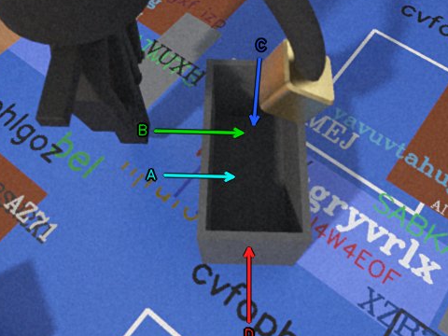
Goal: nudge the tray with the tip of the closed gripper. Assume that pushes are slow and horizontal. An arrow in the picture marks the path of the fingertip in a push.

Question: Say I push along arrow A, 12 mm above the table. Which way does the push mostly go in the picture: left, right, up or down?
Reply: right

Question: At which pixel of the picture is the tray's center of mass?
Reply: (250, 167)

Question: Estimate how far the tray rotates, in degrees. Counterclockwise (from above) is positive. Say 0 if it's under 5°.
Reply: 0
